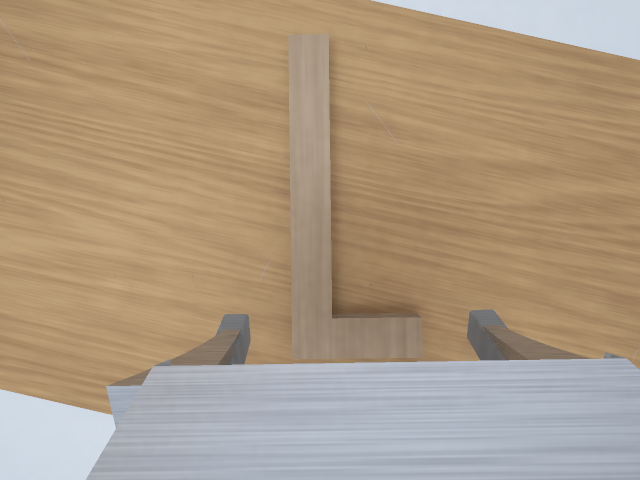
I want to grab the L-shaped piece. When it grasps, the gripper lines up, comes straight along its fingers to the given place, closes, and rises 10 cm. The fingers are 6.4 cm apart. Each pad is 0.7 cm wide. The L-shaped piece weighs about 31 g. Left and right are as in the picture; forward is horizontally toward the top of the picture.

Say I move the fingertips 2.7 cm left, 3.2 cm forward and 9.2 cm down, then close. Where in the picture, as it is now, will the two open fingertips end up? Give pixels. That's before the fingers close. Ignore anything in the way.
[227, 228] and [352, 225]

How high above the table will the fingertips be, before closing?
0.5 cm

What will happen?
It's held firmly, and lifts cleanly.

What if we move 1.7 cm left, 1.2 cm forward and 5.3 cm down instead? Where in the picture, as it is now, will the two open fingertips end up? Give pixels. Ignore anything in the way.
[231, 273] and [384, 270]

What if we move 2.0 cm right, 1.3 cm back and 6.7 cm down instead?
[319, 327] and [461, 324]

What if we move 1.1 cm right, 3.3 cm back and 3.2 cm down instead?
[294, 398] and [468, 396]

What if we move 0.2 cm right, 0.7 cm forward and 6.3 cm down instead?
[279, 282] and [424, 279]

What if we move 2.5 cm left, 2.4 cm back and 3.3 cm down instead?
[198, 372] and [370, 369]

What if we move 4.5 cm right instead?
[401, 328] and [619, 324]
